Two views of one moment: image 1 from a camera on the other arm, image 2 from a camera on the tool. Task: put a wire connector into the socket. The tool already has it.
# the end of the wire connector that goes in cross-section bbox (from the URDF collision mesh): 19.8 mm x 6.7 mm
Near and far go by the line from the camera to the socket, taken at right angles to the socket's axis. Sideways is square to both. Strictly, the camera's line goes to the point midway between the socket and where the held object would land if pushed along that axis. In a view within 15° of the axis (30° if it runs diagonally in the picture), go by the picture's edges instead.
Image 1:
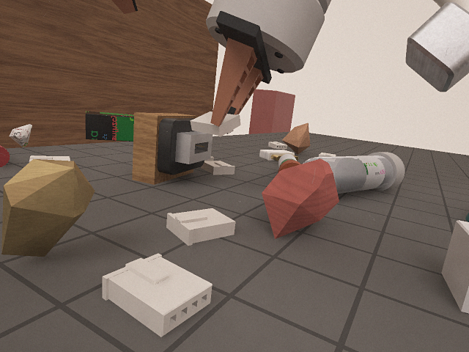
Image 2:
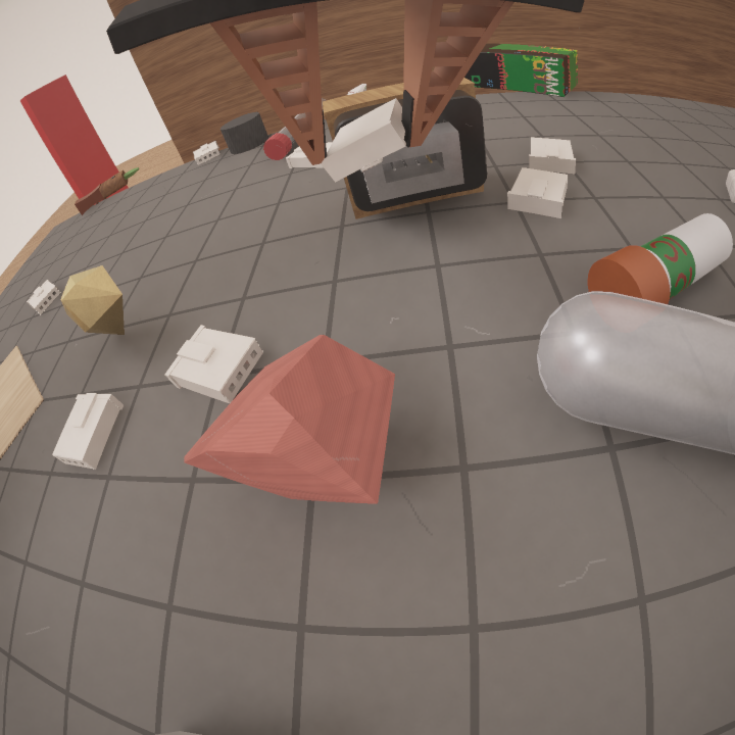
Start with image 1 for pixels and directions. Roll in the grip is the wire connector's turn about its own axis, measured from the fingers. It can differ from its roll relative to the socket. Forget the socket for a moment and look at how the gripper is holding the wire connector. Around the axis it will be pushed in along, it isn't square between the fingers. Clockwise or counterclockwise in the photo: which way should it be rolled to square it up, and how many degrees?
clockwise, 29 degrees
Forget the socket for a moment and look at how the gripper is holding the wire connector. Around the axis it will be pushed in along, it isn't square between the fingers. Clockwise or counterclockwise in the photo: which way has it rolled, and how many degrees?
counterclockwise, 29 degrees
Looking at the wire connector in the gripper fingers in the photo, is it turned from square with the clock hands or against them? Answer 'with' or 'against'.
against
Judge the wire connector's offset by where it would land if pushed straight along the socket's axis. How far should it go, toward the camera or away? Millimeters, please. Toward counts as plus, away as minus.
-12.0 mm
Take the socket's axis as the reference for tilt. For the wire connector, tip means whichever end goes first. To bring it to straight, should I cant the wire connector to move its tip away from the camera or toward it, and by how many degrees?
Tip toward the camera, 15°
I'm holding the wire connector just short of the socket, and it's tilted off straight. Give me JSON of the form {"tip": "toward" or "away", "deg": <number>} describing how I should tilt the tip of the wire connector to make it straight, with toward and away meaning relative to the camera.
{"tip": "toward", "deg": 15}
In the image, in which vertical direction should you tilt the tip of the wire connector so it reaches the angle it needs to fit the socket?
Down
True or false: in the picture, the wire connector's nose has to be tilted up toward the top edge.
False
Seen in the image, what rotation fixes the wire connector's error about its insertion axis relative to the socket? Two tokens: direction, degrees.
clockwise 20
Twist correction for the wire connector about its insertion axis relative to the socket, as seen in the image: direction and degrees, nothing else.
clockwise 20°
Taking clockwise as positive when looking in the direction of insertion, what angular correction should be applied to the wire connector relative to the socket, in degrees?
20°
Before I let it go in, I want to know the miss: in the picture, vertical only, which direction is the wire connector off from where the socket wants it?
Up
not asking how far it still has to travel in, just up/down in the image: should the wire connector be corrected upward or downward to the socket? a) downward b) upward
a
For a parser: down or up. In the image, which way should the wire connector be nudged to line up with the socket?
down
